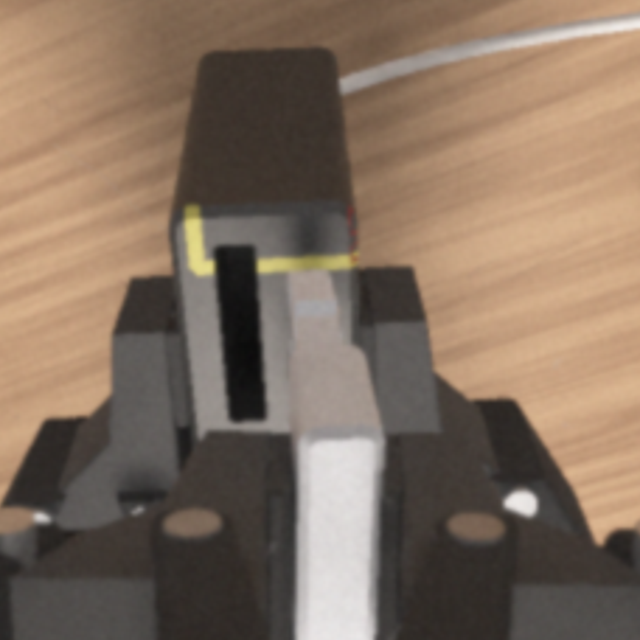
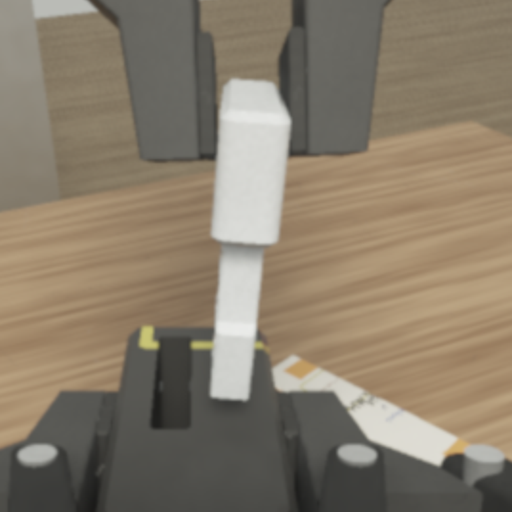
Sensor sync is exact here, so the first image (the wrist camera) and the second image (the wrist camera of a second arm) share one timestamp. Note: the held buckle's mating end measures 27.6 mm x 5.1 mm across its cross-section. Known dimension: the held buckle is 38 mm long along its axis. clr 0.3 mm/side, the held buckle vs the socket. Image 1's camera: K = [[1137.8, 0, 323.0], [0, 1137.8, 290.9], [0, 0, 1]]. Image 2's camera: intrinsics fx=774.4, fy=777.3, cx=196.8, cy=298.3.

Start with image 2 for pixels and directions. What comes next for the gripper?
Tilt the held buckle's tail end 4° left, pivoting on its leading end. Roll it 3° counterclockwise, as seen from its tail end. Move the held buckle 8.6 mm left. Then guide it straight in.

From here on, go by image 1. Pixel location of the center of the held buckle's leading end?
[307, 355]

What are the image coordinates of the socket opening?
[241, 337]

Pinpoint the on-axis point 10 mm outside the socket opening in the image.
[239, 381]

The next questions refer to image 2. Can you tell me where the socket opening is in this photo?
[172, 377]

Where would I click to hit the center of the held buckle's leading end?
[230, 356]

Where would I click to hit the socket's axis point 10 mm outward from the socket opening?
[172, 318]

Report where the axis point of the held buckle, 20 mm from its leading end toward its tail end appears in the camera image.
[241, 228]

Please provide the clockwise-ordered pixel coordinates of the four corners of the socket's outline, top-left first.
[158, 336], [192, 336], [190, 429], [149, 429]

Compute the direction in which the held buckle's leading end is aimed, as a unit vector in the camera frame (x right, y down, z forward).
[-0.07, 0.92, 0.38]

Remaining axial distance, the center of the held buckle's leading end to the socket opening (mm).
3.9 mm

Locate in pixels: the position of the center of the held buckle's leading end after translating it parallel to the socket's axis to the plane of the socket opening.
[229, 379]

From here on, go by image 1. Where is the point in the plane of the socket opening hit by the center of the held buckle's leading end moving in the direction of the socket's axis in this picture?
[306, 338]

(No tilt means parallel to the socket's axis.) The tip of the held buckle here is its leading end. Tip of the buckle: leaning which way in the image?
Left

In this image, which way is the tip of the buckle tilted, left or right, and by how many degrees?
Left, 4 degrees
